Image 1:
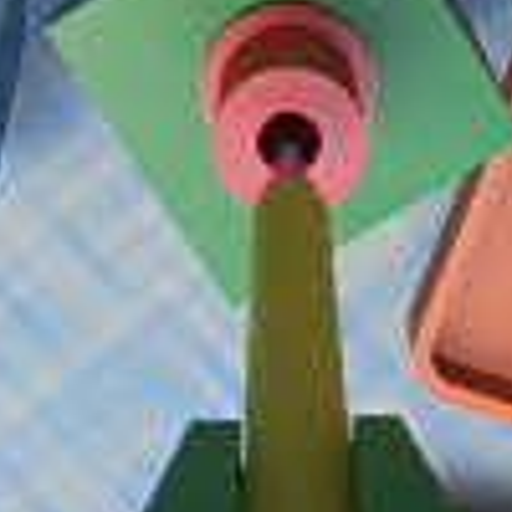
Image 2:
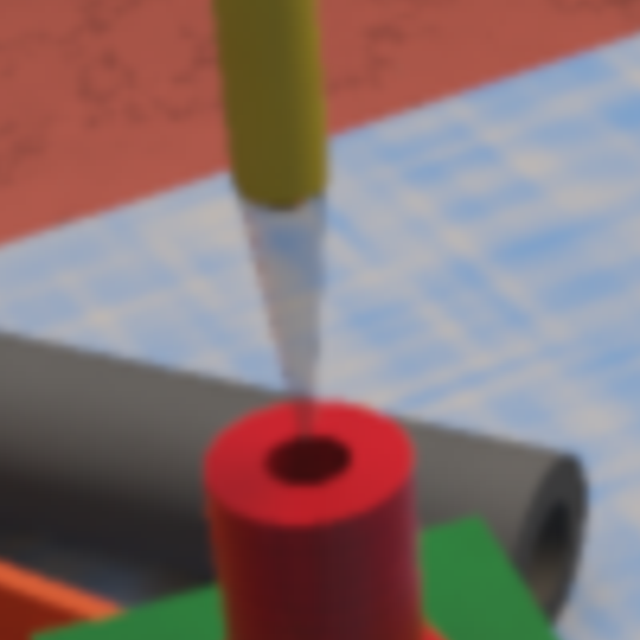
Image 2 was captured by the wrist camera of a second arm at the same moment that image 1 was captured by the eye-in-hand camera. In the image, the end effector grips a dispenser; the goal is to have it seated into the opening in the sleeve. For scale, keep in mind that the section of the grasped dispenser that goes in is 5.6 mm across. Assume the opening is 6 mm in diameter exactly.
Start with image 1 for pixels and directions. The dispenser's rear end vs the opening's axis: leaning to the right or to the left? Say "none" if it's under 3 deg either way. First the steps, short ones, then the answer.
Leading end at (288, 150)
50 mm back along its center line: (294, 360)
If it were straight, that would be at (294, 361)
The difference has a component of 0.0 px to the left
At about 15.42 px/mm, that's 0.0 / 15.42 = 0.0 mm
Its rear end leans asin(0.0 / 50) = 0° that way
=> none
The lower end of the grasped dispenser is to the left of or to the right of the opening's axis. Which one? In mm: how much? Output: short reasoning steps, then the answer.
Leading end at (288, 150), opening at (289, 142)
Gap along the axis ≈ 2.3 mm
Pushed straight in, it lands at (288, 143)
Its miss has a component of 0.6 px to the left
Scale that way ≈ 10.88 px/mm
Offset = 0.6 / 10.88 = 0.1 mm
=> Left, 0.1 mm
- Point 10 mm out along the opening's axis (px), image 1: (290, 174)
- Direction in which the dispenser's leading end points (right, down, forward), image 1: [-0.02, -0.30, 0.95]
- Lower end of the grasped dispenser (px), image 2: (306, 432)
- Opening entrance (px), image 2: (307, 460)
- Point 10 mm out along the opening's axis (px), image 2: (295, 336)
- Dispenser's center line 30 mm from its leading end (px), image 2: (266, 26)
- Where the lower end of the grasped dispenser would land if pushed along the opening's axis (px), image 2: (308, 459)
